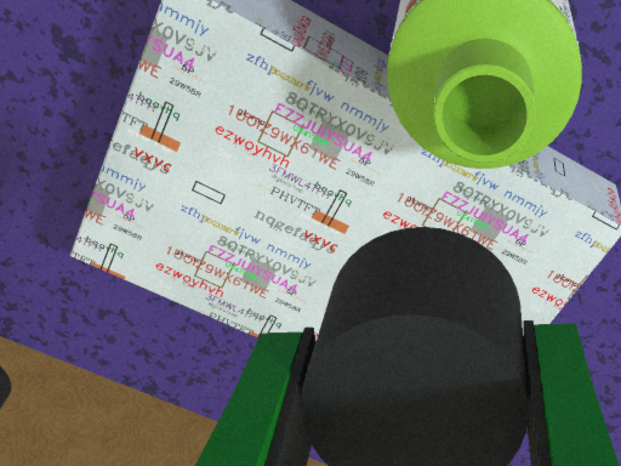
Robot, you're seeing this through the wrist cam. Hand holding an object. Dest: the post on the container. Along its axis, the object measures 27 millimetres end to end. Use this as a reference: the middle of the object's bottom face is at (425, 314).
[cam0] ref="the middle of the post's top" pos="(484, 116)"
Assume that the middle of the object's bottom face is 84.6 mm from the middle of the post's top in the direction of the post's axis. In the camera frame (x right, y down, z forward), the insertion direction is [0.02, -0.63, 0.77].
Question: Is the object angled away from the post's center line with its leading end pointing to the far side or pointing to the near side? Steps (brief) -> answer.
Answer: Leading end at (425, 314)
20 mm back along its center line: (417, 384)
If it were straight, that would be at (418, 399)
The difference has a component of 13.5 px to the near side
At about 5.4 px/mm, that's 13.5 / 5.4 = 2.5 mm
Its back end leans asin(2.5 / 20) = 7° that way, so its leading end points to the far side
Final answer: Far side

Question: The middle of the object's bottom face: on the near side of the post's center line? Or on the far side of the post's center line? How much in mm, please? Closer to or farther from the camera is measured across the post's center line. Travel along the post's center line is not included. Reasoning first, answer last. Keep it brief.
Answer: Leading end at (425, 314), post at (484, 116)
Gap along the axis ≈ 84.6 mm
Pushed straight on, it lands at (442, 97)
Its miss has a component of 17.4 px to the near side
Scale that way ≈ 4.11 px/mm
Offset = 17.4 / 4.11 = 4.2 mm
Final answer: 4.2 mm to the near side

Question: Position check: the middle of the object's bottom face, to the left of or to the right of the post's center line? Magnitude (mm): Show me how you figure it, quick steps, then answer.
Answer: Leading end at (425, 314), post at (484, 116)
Gap along the axis ≈ 84.6 mm
Pushed straight on, it lands at (442, 97)
Its miss has a component of 42.4 px left
Scale that way ≈ 4.3 px/mm
Offset = 42.4 / 4.3 = 9.9 mm
Final answer: 9.9 mm left

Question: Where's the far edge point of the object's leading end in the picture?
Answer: (424, 393)

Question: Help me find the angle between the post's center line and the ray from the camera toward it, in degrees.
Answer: 24

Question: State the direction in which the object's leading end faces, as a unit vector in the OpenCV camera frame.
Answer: [0.02, -0.53, 0.85]

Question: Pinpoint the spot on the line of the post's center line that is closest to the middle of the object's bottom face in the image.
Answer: (486, 337)
